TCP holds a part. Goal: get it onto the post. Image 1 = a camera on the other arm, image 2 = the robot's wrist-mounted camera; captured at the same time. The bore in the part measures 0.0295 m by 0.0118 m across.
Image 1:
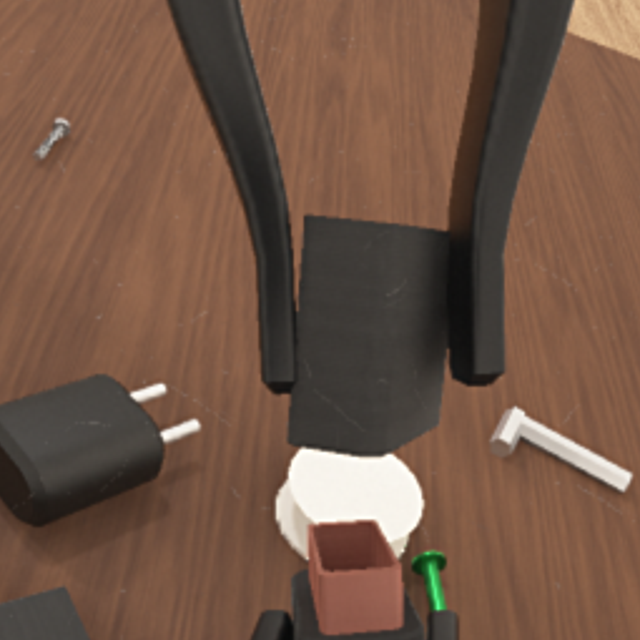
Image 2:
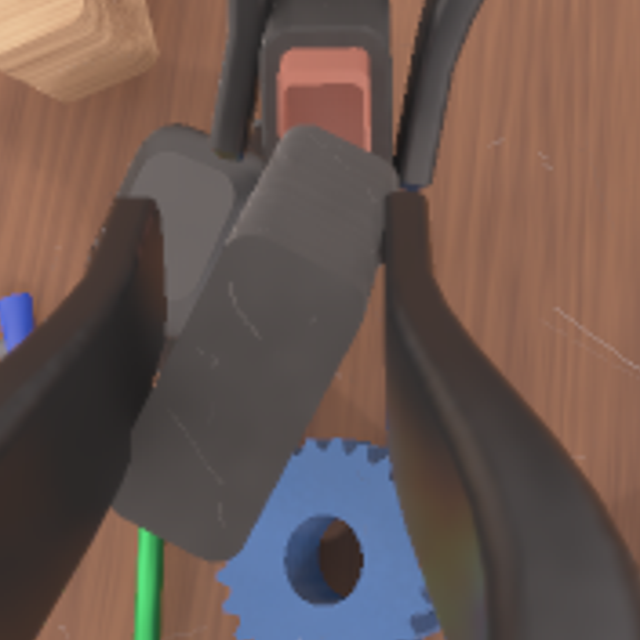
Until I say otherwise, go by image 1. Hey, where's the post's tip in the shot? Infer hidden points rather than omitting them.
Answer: x=350, y=544
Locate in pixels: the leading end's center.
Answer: x=368, y=433
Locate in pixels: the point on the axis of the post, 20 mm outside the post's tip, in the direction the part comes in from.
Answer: x=345, y=408
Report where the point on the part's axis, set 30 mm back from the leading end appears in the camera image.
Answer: x=388, y=227
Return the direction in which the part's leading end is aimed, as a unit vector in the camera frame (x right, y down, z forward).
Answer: [-0.10, 0.98, 0.16]
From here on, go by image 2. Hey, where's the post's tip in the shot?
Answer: x=325, y=180
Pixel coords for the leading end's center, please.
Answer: x=290, y=260
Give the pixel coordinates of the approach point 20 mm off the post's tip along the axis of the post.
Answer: x=319, y=258
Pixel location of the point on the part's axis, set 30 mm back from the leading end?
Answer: x=233, y=399
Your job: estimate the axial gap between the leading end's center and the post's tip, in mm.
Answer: 15.9 mm
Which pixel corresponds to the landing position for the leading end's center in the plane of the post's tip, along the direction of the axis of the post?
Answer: x=298, y=198
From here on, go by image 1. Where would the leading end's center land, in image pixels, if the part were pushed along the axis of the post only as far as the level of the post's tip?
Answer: x=372, y=538
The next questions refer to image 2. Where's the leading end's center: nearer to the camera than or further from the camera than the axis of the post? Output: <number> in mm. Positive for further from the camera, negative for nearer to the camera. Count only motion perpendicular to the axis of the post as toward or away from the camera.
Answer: 2.7
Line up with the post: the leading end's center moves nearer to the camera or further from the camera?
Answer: Nearer
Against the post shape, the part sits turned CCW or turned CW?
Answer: CW
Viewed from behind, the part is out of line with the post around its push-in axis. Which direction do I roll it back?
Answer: Counterclockwise
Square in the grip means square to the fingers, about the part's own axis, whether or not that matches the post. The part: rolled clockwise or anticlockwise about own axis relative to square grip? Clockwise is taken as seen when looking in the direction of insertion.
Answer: Clockwise
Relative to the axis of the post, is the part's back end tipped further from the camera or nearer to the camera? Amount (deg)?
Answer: Nearer, 3°
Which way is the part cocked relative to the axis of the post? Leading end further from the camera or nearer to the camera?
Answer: Further
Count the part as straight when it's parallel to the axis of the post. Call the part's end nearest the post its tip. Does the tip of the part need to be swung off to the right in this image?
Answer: No.
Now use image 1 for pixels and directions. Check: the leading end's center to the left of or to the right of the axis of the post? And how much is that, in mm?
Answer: Right, 3.2 mm
